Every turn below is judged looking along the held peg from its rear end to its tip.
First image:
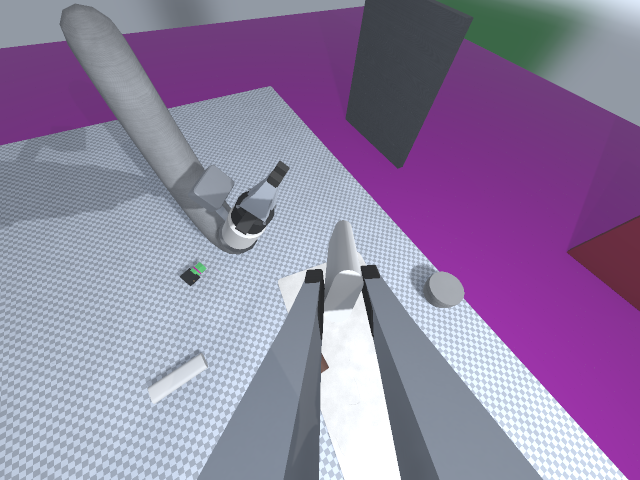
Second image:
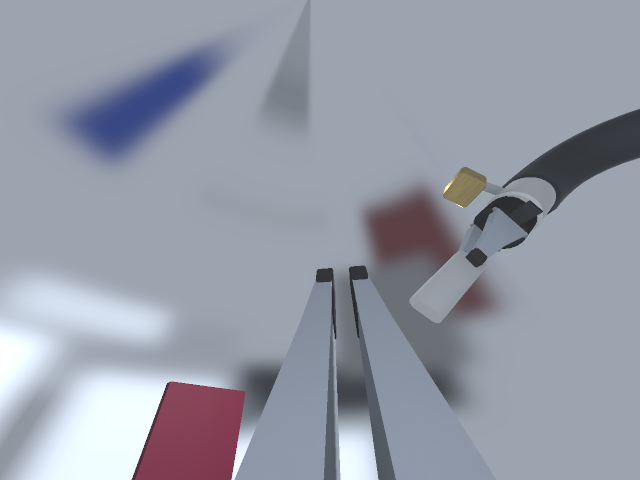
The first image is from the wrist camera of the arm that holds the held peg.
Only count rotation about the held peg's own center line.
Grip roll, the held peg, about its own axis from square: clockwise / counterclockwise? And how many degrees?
Clockwise, 25 degrees
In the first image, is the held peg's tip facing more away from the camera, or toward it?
Away
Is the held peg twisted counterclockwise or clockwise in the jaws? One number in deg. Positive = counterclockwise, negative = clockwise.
-25
